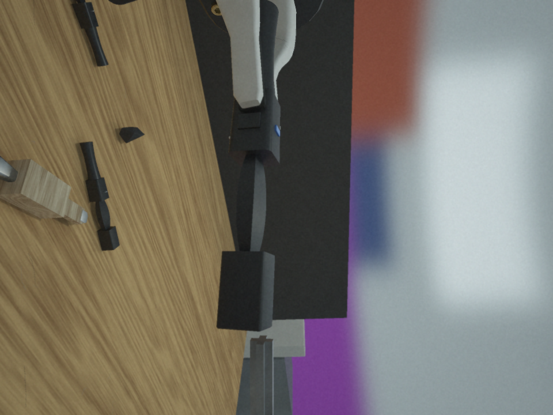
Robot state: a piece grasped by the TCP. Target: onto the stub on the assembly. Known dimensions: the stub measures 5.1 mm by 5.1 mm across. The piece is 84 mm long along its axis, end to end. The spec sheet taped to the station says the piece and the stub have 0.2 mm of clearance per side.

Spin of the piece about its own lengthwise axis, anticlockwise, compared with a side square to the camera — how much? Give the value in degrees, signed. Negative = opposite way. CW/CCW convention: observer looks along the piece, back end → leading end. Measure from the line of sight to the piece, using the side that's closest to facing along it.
-18
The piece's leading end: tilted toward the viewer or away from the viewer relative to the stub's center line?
toward
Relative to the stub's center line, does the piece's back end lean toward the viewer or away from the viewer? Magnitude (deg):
away, 14°
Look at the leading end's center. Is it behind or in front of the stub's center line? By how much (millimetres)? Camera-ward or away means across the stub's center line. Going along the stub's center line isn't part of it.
in front, 0.8 mm
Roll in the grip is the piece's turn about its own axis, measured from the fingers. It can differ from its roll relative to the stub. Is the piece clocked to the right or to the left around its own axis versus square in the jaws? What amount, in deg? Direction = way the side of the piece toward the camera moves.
0°
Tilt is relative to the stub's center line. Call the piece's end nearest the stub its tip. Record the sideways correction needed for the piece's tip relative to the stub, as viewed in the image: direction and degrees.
Right, 3°
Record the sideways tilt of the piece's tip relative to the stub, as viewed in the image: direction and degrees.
Left, 3°
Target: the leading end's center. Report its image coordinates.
(245, 327)
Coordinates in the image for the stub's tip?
(261, 339)
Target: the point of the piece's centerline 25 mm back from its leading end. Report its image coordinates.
(251, 218)
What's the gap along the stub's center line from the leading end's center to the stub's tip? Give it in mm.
3.1 mm
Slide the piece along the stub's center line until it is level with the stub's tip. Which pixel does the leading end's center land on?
(245, 341)
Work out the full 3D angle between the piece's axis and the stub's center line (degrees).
14°
